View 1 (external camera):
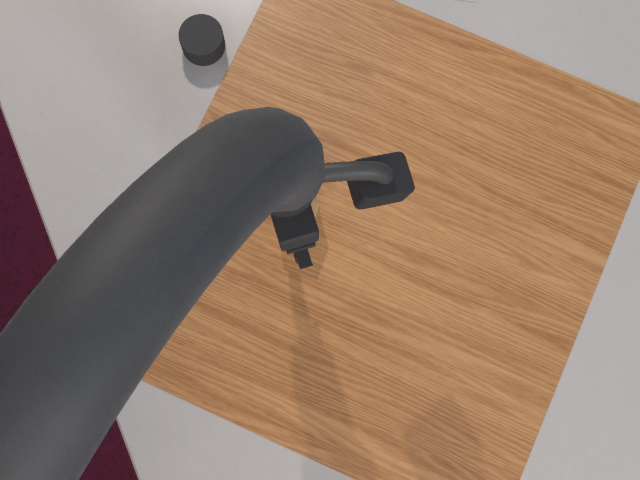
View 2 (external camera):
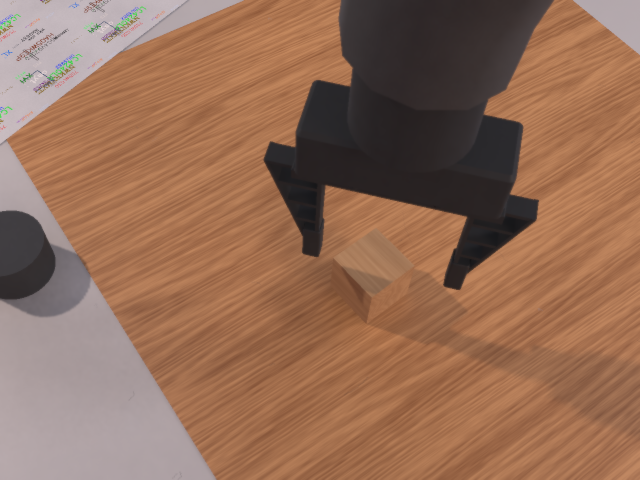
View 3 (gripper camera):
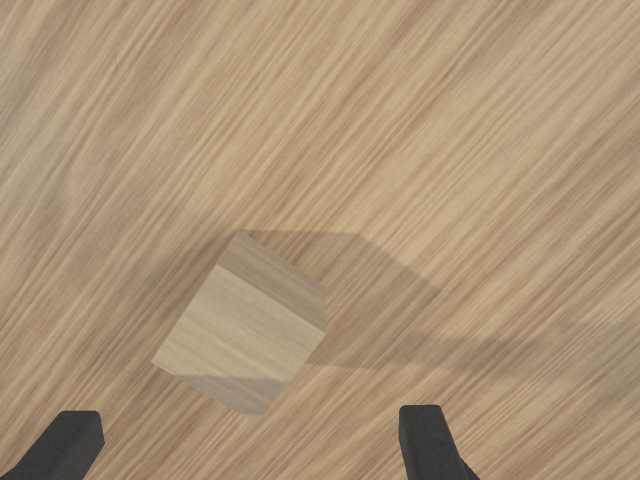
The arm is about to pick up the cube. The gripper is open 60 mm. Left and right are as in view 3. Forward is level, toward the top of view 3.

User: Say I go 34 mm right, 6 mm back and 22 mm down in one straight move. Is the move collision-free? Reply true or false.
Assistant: false
